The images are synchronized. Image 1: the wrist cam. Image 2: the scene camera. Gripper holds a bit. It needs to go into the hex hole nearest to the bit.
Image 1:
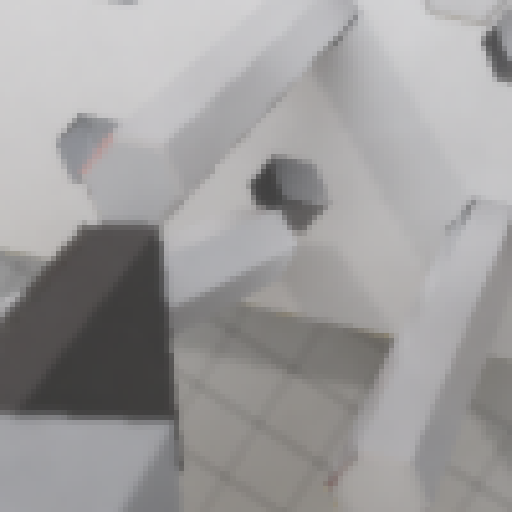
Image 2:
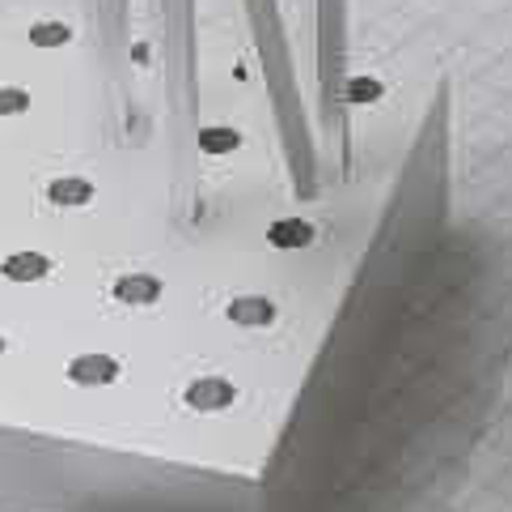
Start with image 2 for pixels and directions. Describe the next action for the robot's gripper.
Swing the bit's back end 11° right, pivoting on its leading end. Twist it 11° clockwise, as seen from its back end. Move the bit 2 mm left and 1 mm to the far side. Then slide it straight in.
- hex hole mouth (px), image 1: [288, 194]
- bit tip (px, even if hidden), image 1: [259, 243]
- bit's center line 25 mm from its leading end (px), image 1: [186, 276]
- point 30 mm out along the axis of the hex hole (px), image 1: [218, 285]
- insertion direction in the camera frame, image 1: [0.03, -0.25, 0.97]
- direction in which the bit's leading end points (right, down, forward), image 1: [0.06, -0.06, 1.00]
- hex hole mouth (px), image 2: [290, 233]
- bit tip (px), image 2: [301, 192]
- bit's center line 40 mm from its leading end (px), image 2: [253, 11]
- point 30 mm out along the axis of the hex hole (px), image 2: [287, 97]
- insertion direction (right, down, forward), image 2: [0.03, 0.86, 0.51]
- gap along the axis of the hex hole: 10 mm
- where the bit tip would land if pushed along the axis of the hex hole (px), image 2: [302, 237]
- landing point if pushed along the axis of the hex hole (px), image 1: [281, 214]
